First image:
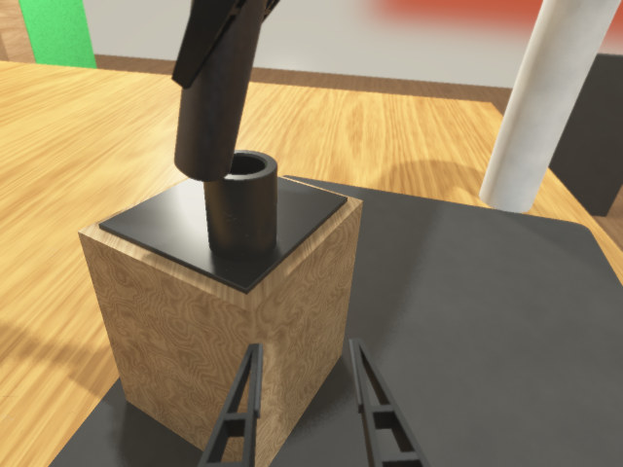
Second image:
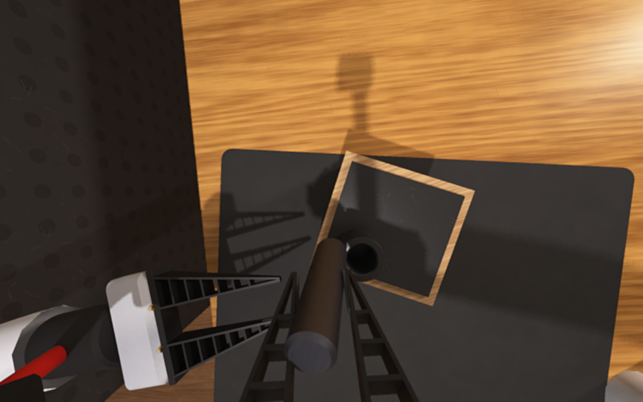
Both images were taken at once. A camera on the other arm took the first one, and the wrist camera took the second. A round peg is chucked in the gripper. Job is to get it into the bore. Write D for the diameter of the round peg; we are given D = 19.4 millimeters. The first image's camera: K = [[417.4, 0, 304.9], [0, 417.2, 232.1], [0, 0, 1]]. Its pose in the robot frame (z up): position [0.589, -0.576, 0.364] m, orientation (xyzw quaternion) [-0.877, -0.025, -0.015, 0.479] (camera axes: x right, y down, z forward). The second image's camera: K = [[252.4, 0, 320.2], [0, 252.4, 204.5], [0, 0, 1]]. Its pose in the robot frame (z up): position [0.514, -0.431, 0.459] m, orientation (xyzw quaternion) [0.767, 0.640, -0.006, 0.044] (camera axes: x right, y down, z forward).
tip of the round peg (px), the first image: (201, 168)
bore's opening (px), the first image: (240, 163)
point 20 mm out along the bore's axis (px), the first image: (238, 112)
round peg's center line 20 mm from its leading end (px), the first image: (210, 117)
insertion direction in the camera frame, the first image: [-0.05, 0.84, 0.54]
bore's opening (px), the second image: (361, 259)
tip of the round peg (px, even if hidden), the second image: (331, 250)
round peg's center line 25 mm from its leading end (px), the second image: (326, 273)
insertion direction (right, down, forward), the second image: [0.07, -0.06, 1.00]
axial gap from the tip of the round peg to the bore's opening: 5.0 mm
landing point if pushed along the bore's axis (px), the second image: (331, 248)
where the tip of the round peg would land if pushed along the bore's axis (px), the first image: (203, 181)
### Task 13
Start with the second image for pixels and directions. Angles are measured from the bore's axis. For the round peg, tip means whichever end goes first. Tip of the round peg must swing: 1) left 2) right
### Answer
1
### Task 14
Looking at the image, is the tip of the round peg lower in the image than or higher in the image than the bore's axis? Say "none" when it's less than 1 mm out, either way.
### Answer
higher
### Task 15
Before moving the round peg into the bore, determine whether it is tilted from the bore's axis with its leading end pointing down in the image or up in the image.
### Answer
up
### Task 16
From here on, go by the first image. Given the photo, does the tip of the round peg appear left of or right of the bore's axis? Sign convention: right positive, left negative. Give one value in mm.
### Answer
-14.0
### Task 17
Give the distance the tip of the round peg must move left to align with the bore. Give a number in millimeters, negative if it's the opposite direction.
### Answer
-14.0
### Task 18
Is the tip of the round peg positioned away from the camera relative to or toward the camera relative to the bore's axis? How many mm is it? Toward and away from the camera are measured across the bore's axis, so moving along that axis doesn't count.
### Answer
15.1 mm toward
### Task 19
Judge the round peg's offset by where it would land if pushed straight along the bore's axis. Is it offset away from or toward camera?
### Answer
Toward
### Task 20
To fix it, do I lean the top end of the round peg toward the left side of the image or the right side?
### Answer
Left side
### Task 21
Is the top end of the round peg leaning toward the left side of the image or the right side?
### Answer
Right side
